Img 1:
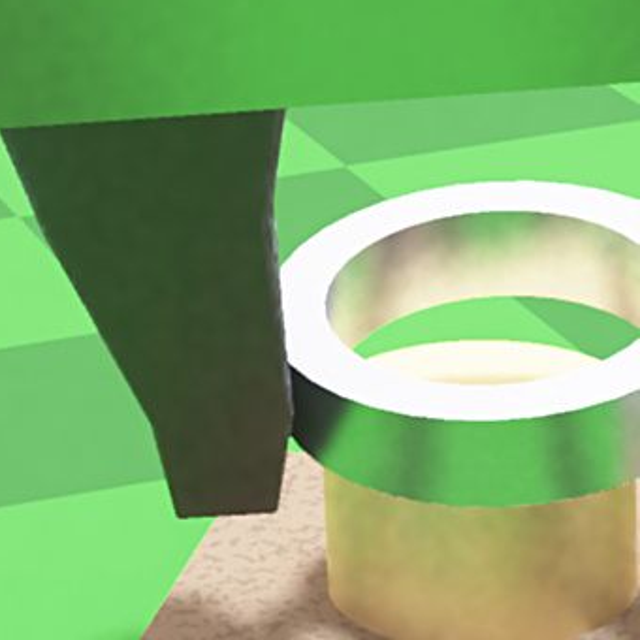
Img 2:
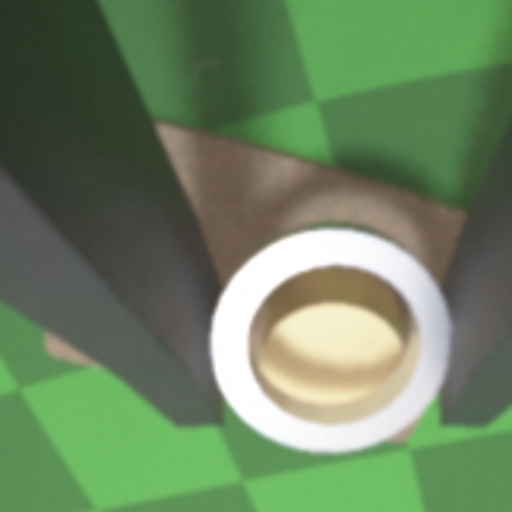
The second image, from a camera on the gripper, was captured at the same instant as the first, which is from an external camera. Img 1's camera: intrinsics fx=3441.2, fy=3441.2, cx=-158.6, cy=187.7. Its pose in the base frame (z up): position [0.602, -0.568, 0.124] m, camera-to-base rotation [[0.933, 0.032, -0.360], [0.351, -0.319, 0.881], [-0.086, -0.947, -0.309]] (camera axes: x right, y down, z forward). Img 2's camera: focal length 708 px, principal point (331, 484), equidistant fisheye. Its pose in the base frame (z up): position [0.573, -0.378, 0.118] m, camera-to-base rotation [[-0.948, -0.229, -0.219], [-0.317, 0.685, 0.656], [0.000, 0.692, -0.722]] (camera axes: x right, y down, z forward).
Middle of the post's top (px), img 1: (475, 397)
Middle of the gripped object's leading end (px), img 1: (499, 381)
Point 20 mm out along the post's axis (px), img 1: (468, 159)
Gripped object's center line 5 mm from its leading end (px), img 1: (496, 326)
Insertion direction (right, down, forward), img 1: [0.09, 0.95, 0.31]
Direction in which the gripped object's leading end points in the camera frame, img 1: [0.15, 0.87, 0.47]
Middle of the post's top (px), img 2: (332, 368)
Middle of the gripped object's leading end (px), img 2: (330, 329)
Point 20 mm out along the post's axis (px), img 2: (333, 446)
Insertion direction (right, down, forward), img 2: [0.00, -0.69, 0.72]
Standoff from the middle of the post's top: 0.58 cm
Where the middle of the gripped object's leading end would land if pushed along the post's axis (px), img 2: (330, 310)
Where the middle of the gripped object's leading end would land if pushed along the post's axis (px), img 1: (501, 451)
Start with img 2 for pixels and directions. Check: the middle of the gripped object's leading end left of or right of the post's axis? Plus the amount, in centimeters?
Left, 0.04 cm
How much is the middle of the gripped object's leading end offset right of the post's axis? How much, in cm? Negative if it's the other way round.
-0.04
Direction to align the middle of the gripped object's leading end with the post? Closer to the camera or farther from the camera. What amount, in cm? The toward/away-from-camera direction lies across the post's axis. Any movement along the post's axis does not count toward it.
Farther, 1.13 cm
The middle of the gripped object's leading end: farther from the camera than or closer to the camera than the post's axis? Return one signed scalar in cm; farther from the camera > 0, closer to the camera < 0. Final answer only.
-1.13
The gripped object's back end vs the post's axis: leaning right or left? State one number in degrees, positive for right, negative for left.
3
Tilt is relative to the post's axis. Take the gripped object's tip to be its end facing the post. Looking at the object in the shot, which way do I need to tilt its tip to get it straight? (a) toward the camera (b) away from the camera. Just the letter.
a
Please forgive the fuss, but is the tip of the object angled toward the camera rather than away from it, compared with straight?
No
